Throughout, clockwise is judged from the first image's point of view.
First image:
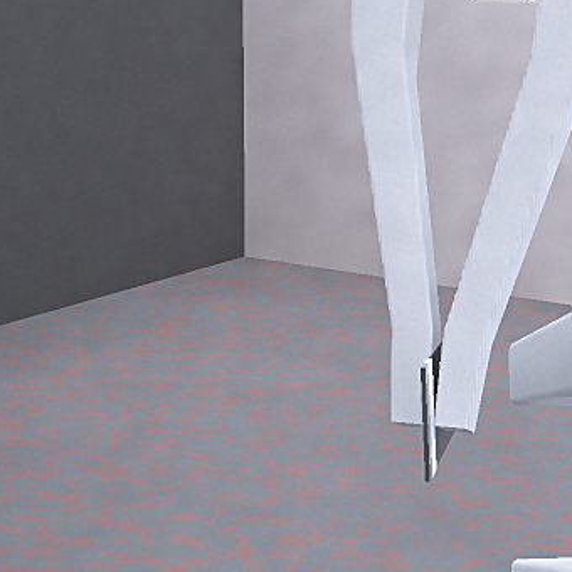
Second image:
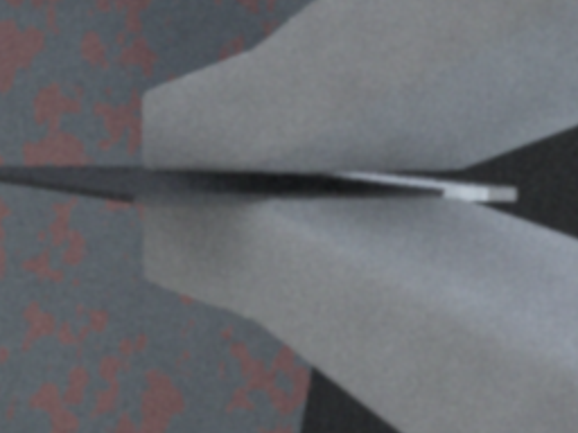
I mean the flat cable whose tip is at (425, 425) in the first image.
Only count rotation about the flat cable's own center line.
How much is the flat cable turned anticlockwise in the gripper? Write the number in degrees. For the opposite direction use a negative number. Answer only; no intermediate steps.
6
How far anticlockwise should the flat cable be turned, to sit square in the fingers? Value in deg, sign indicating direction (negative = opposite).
-6
